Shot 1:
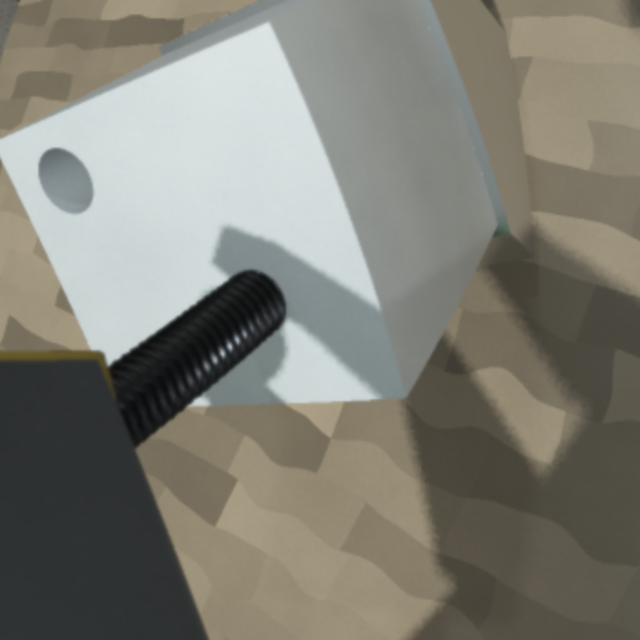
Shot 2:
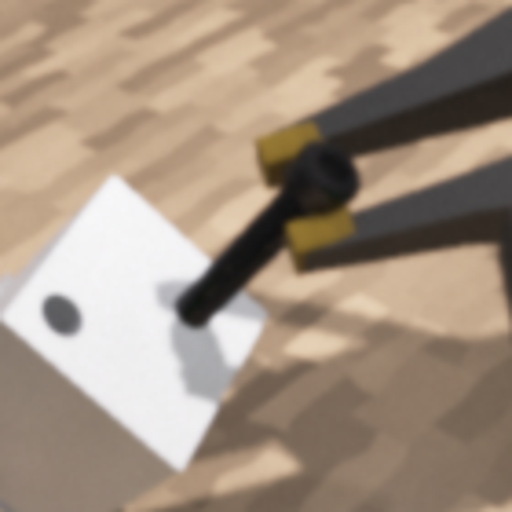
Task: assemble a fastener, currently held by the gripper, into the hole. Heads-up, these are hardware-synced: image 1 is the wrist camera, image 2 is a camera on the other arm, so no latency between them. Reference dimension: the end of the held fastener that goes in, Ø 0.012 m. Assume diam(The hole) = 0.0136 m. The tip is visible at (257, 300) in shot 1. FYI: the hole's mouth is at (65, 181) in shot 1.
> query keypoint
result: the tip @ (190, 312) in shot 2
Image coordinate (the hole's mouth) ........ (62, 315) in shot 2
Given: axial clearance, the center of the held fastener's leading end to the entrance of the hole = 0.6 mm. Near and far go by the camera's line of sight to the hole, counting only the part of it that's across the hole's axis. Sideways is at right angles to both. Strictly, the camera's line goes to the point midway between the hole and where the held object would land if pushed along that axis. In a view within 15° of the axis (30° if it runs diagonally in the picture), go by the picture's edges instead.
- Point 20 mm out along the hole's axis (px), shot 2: (100, 280)
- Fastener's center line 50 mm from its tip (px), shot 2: (285, 217)
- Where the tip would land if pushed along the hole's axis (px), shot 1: (259, 299)
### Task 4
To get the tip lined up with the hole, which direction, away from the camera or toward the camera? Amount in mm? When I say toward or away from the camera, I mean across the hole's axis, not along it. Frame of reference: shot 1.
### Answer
Away, 21.2 mm
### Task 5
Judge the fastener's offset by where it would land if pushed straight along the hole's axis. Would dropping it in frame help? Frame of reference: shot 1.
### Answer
No
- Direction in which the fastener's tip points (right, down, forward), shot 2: [-0.48, 0.54, 0.69]
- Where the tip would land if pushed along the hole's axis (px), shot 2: (189, 313)
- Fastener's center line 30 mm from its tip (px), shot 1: (151, 384)
